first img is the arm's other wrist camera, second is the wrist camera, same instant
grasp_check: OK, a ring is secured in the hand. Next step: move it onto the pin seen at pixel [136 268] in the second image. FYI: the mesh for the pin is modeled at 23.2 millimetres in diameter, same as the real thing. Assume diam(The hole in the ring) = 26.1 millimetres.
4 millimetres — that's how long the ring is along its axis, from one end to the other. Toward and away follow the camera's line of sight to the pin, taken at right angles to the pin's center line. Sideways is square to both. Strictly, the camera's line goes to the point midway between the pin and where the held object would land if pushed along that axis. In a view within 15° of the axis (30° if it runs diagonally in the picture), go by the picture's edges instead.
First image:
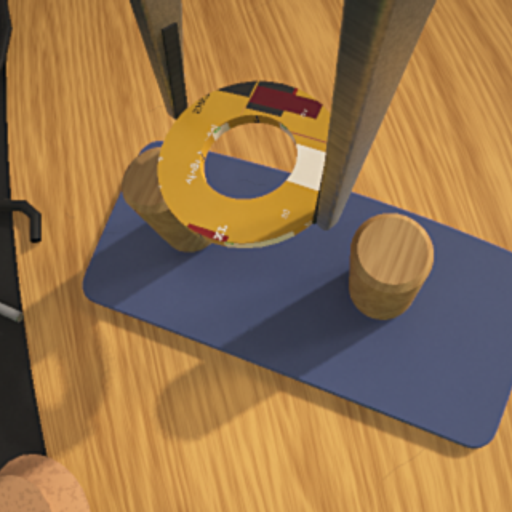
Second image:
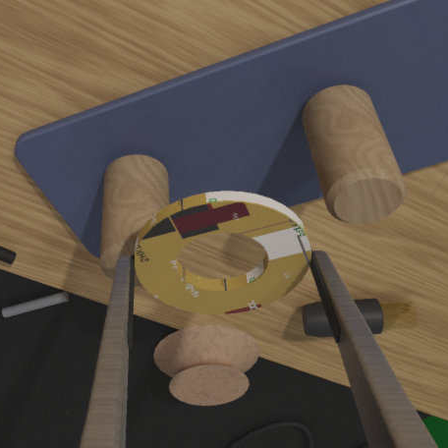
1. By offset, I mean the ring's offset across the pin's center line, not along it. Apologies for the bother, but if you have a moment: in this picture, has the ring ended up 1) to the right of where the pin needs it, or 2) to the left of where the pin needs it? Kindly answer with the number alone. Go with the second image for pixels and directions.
1
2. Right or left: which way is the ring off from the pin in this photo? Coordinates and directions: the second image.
It's off to the right.
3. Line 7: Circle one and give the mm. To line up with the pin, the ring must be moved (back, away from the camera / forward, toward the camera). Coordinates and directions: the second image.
Back, away from the camera, 18.0 mm
